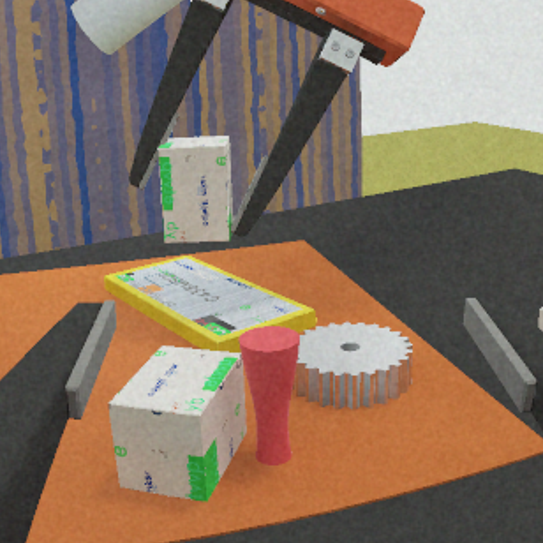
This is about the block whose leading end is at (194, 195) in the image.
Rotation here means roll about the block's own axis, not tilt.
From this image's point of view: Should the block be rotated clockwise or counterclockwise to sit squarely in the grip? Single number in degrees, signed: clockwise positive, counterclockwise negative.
28.4

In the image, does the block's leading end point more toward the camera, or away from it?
toward

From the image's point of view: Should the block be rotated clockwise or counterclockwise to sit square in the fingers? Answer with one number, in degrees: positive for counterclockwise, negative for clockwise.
-28.4

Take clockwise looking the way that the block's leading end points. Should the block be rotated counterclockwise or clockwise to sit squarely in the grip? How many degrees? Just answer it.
counterclockwise, 28.4°

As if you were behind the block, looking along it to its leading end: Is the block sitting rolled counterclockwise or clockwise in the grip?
clockwise
